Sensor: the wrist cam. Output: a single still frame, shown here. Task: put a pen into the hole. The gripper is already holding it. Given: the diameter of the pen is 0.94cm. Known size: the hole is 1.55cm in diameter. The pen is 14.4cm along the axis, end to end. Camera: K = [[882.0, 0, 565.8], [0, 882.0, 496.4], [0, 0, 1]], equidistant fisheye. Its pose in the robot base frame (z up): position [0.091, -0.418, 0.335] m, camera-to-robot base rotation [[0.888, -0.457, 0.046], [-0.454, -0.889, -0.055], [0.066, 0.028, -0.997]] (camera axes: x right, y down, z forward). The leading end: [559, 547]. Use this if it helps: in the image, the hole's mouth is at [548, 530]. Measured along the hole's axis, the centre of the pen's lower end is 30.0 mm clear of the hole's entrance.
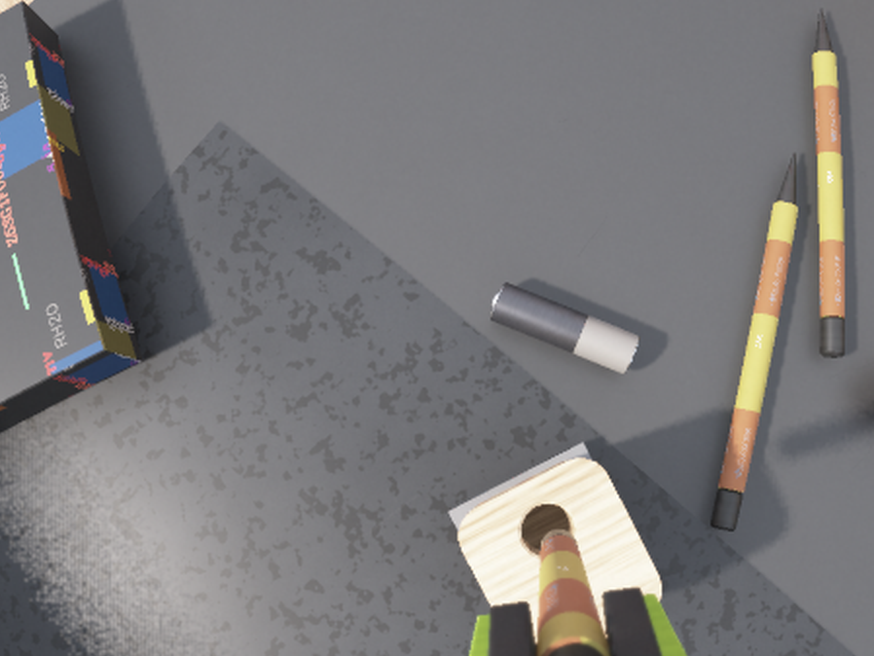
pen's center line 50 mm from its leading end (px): [563, 578]
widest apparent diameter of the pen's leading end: 29 px
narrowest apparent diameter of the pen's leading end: 29 px
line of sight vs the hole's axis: 5 deg
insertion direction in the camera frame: [-0.07, -0.03, 1.00]
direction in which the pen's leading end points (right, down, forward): [-0.02, -0.07, 1.00]
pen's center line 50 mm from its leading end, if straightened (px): [573, 568]
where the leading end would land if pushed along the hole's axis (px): [552, 538]
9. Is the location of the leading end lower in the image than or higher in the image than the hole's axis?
lower
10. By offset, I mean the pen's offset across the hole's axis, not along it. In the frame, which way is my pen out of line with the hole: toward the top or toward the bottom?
bottom
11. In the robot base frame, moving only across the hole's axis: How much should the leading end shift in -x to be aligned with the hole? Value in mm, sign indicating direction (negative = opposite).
+0.2
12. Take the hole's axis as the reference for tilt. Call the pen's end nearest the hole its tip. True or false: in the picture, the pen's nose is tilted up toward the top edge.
True
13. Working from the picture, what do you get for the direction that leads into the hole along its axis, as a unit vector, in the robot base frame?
[0.00, 0.00, -1.00]
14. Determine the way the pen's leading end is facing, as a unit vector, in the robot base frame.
[0.06, 0.02, -1.00]
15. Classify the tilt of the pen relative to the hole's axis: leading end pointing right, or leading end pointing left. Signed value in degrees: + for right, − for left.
+2
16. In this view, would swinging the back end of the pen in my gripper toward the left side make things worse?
Yes
